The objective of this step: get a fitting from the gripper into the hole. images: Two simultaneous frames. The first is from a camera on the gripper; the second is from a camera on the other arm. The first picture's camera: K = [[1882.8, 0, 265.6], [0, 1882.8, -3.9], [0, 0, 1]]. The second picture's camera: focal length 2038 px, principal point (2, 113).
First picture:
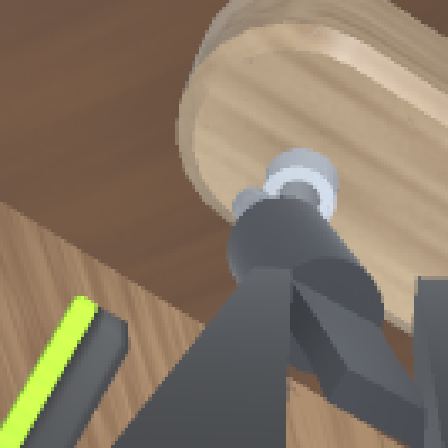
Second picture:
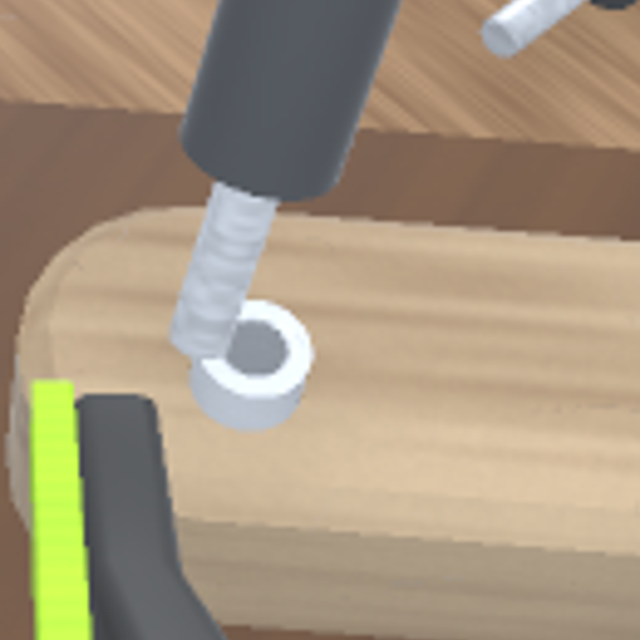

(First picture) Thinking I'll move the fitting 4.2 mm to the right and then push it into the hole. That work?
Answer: Not yet. Tilt the fitting's tail end 14 deg to the left and 15 deg further from the camera, pivoting on its tip. Then make that move, and slide it straight in.
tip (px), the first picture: (251, 205)
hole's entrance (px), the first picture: (298, 200)
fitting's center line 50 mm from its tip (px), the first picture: (379, 397)
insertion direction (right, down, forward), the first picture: [0.11, -0.35, 0.93]
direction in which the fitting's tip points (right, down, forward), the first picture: [-0.18, -0.16, 0.97]
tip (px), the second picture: (198, 340)
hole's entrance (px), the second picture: (254, 347)
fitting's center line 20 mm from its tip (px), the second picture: (288, 64)
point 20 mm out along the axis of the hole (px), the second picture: (306, 150)
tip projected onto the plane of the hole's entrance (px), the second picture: (192, 365)
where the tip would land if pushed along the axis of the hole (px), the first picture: (255, 192)
